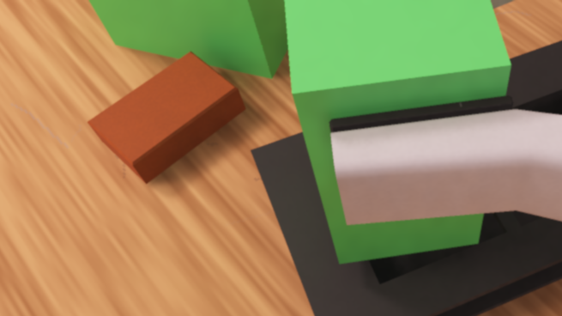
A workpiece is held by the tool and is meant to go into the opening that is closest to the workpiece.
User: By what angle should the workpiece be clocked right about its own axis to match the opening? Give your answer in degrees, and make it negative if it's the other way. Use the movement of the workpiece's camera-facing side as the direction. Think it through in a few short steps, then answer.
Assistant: Across its tip, its midline runs from (332, 204) to (464, 185)
Matched to the opening, that would run from (336, 218) to (458, 171)
So it's rolled about 15° left
Final answer: 15
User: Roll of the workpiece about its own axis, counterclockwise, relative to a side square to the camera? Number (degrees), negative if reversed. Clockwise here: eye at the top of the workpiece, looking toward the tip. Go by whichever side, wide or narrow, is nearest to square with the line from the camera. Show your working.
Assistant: Across its tip, its midline runs from (332, 204) to (464, 185)
Square to the camera, that would run from (332, 198) to (465, 191)
So it's rolled about 6° counterclockwise
Final answer: 6
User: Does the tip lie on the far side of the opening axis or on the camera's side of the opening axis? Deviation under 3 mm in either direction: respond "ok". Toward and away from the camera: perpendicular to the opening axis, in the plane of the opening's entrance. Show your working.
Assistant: Tip at (398, 194), opening at (415, 202)
Gap along the axis ≈ 5.2 mm
Pushed straight in, it lands at (399, 206)
Its miss has a component of 3.1 px towards the camera
Scale that way ≈ 3.6 px/mm
Offset = 3.1 / 3.6 = 0.9 mm
Final answer: ok
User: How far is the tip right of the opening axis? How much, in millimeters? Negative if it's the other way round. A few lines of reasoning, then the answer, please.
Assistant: Tip at (398, 194), opening at (415, 202)
Gap along the axis ≈ 5.2 mm
Pushed straight in, it lands at (399, 206)
Its miss has a component of 16.4 px left
Scale that way ≈ 4.2 px/mm
Offset = 16.4 / 4.2 = 3.9 mm
Final answer: -3.9
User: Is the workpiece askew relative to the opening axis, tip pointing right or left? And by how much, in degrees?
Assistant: 0 degrees
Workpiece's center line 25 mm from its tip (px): (394, 126)
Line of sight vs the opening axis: 31 degrees
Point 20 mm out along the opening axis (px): (415, 153)
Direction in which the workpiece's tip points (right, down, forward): [0.02, 0.48, 0.88]
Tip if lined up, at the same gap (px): (415, 191)
